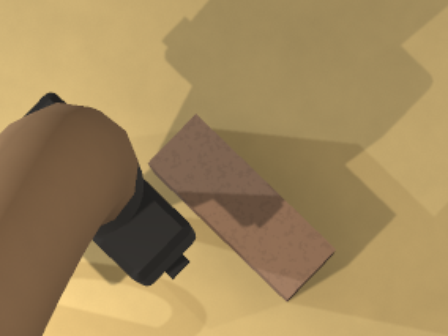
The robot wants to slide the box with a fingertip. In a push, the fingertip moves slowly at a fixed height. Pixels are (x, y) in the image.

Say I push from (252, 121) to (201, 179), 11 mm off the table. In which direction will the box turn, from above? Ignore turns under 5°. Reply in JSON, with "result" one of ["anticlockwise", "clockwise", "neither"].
{"result": "anticlockwise"}
